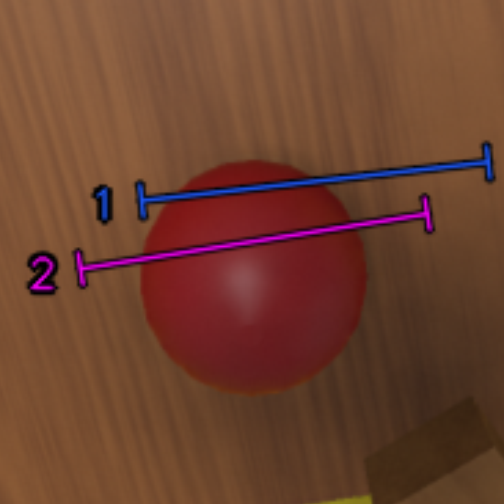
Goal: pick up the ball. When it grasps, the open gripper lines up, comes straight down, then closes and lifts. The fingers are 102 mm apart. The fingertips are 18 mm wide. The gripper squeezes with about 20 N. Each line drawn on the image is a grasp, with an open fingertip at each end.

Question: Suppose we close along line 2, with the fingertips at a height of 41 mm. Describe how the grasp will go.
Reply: It's held firmly, and lifts cleanly.
